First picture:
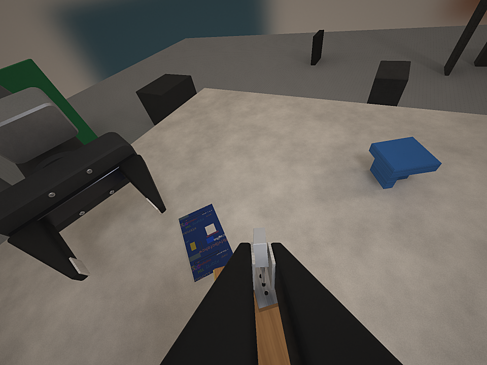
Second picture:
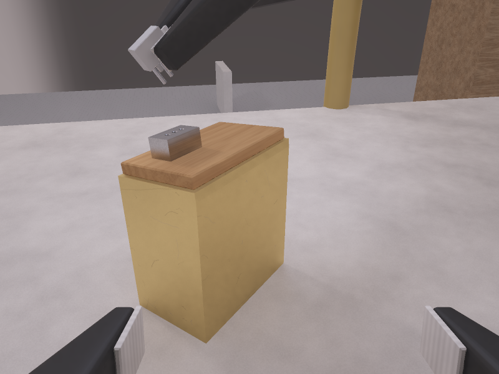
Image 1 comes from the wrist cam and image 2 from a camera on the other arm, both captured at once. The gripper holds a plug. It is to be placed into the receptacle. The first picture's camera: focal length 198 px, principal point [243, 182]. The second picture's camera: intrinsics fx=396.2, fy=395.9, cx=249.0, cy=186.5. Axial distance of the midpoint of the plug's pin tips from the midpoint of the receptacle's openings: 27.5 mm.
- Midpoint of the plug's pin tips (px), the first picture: [263, 274]
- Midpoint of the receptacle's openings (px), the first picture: [263, 284]
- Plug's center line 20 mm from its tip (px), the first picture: [259, 239]
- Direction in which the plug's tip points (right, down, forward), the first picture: [0.12, 0.97, 0.22]
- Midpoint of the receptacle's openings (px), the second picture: [174, 131]
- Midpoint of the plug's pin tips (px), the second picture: [171, 75]
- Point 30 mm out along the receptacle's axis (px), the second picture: [164, 71]
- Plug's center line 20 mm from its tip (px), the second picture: [145, 41]
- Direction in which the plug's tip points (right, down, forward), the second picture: [0.44, 0.56, 0.70]
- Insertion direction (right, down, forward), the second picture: [0.08, 0.91, 0.40]
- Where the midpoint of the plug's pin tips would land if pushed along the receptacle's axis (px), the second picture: [180, 130]
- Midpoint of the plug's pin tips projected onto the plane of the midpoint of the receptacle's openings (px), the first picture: [263, 290]
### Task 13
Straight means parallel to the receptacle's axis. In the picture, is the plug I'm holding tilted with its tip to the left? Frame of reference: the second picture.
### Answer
No
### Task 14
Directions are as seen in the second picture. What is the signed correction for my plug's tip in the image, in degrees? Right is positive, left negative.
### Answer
-27°
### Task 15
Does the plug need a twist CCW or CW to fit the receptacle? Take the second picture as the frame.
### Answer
It needs a 15° twist CCW.
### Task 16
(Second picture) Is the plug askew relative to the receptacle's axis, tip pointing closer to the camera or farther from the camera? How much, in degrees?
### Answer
Farther, 22°
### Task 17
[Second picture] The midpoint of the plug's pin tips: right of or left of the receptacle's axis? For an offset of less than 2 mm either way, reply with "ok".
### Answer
Right
